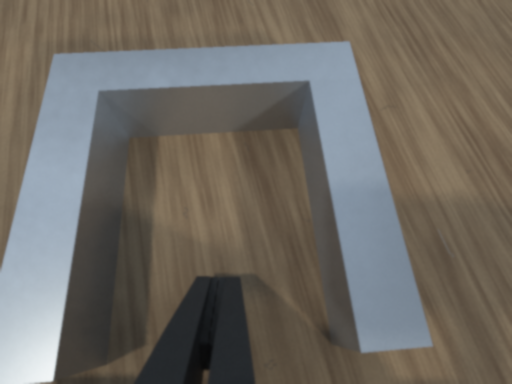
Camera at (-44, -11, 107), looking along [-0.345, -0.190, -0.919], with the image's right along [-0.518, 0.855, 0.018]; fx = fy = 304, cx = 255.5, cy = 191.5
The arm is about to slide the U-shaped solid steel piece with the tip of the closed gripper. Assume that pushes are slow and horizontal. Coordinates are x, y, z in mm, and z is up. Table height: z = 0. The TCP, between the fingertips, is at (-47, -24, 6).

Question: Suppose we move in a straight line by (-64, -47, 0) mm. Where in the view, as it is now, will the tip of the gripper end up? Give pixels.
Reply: (211, 92)

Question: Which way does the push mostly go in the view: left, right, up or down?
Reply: up

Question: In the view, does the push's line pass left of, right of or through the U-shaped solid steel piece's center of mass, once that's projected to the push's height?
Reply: Through it

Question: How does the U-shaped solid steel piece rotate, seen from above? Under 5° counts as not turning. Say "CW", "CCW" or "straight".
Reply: straight

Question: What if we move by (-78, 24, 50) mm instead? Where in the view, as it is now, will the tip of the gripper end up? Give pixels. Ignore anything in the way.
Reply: (462, 34)
